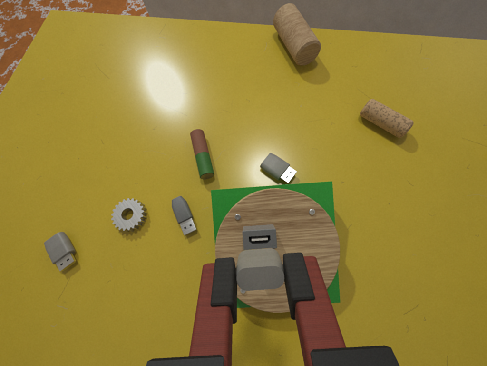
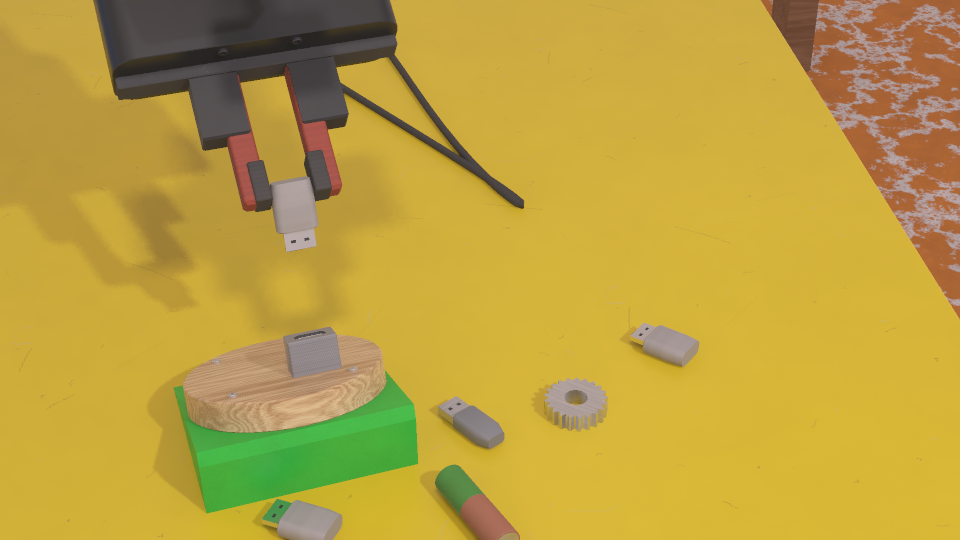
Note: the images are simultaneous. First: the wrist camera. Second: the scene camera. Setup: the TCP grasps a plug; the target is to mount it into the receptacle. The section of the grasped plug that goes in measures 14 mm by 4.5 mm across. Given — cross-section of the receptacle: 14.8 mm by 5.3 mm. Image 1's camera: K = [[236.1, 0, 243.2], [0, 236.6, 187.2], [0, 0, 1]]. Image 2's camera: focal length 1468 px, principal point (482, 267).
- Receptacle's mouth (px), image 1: (259, 239)
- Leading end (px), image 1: (258, 253)
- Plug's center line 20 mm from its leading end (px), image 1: (259, 267)
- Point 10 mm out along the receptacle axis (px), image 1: (260, 243)
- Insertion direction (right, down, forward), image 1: [0.04, -0.02, 1.00]
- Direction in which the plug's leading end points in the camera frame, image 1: [0.04, -0.02, 1.00]
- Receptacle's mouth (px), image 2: (309, 334)
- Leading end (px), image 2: (300, 248)
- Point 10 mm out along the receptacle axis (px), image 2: (306, 314)
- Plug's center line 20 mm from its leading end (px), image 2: (293, 205)
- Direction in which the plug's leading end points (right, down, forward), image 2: [0.12, 0.96, 0.26]
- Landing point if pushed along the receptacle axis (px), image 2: (314, 335)
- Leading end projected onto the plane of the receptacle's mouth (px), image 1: (256, 234)

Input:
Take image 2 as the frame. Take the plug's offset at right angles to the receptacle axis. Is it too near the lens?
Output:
Yes

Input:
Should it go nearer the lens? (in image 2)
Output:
No

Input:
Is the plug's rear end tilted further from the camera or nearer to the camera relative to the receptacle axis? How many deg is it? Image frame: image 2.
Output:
0°

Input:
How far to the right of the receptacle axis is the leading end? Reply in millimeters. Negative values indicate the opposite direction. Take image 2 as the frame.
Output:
2

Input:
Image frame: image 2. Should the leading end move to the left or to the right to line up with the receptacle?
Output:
Left

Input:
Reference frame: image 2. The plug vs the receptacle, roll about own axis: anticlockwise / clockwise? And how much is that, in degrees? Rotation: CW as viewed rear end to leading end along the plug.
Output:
1° anticlockwise

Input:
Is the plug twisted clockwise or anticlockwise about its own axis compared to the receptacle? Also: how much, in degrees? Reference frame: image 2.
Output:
1° anticlockwise
